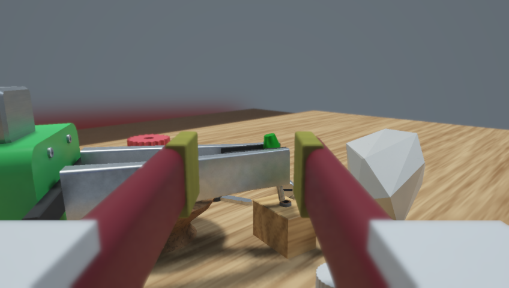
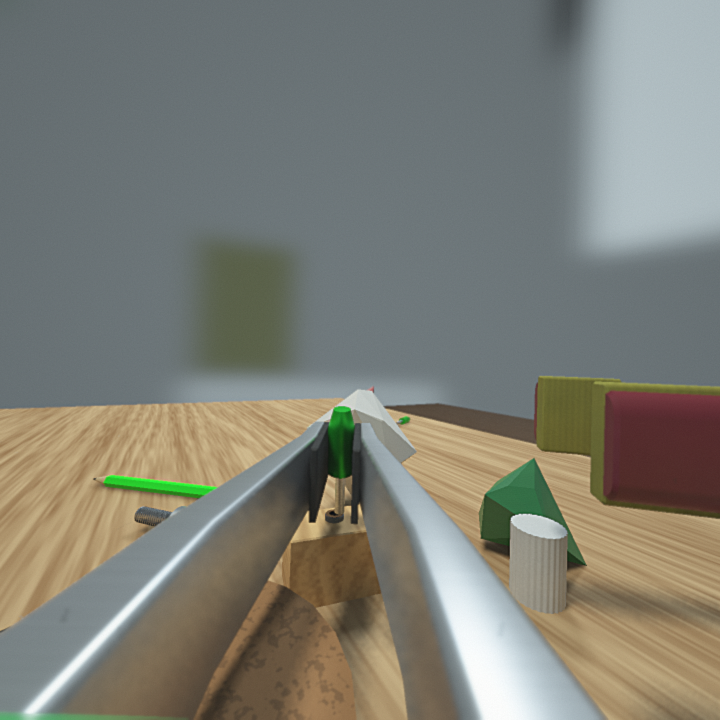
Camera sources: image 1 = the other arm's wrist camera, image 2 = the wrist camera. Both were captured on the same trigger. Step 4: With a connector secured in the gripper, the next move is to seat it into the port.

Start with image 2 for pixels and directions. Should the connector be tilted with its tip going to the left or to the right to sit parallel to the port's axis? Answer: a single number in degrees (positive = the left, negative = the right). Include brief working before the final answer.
Tip at (339,512)
30 mm back along its center line: (341,443)
If it were straight, that would be at (342,438)
The difference has a component of 0.7 px to the left
At about 2.53 px/mm, that's 0.7 / 2.53 = 0.3 mm
Its upper end leans asin(0.3 / 30) = 1° that way, so its tip points to the right
=> +1

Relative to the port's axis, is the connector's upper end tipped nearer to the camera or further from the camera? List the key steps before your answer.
If it were straight, the connector would be seen about 65° from end-on
It's seen about 54° from end-on
Its upper end leans 65 - 54 = 11° nearer to the camera, so its tip points further from the camera
=> Nearer

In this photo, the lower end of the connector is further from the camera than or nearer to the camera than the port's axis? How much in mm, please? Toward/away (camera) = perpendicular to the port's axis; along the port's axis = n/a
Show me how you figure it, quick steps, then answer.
Image 2: tip at (339,512), port at (334,513)
Image 1: tip at (282,200), port at (285,201)
Let g be the gap along the axis, d the offset away from image 2's camera, and s the offset to the right in image 2
s ≈ 2.0 mm
In image 2 it looks 0.3 mm out along the axis: 0.91 g + 0.42 d = 0.3
In image 1 it looks -2.0 mm across the axis (right is positive): 0.92 d + 0.39 s = -2.0
Solving: g = 1.7 mm, d = -3.0 mm
=> 3.0 mm nearer
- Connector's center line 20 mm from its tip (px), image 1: (276,171)
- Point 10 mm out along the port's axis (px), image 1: (285,186)
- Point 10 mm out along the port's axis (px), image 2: (335,488)
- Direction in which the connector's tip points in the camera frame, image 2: [-0.03, 0.98, 0.19]
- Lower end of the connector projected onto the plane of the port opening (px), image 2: (339,516)
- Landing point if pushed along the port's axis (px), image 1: (282,203)
